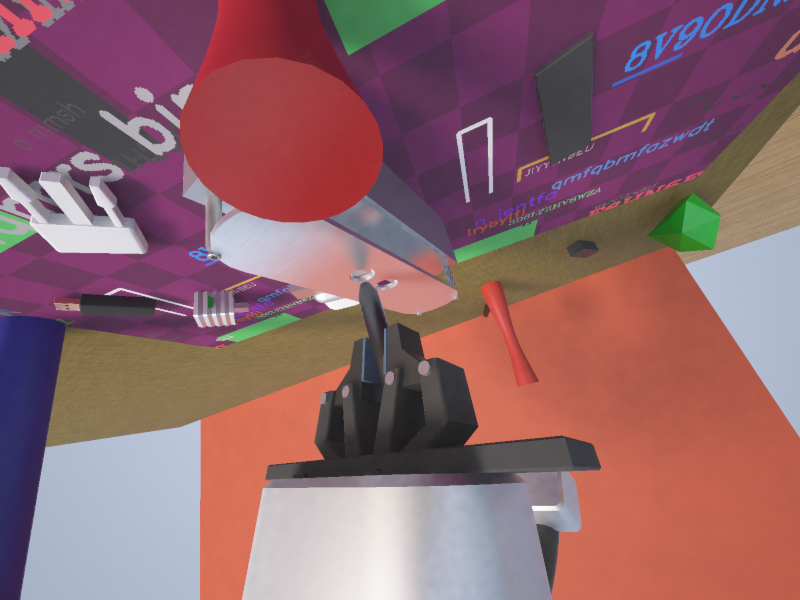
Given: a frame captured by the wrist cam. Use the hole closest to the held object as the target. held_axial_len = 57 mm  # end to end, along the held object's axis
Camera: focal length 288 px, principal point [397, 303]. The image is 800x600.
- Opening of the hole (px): [362, 275]
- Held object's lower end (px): [365, 284]
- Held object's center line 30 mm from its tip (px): [382, 344]
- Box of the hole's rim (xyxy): [351, 270, 372, 280]
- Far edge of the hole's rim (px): [363, 280]
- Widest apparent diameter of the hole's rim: 21 px
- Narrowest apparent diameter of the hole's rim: 10 px
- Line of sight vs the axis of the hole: 63°
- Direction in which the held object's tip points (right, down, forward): [-0.29, -0.87, 0.40]
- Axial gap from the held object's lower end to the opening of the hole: 4.9 mm
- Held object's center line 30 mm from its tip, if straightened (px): [378, 346]
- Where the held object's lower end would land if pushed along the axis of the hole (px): [363, 275]

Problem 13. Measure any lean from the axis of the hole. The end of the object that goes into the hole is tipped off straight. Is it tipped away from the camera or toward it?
away

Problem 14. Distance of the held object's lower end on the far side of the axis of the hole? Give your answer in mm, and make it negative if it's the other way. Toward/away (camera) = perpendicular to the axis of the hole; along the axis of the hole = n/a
0.3

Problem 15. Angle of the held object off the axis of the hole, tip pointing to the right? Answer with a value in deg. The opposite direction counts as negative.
-3

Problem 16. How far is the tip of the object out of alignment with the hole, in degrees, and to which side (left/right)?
3 degrees, left
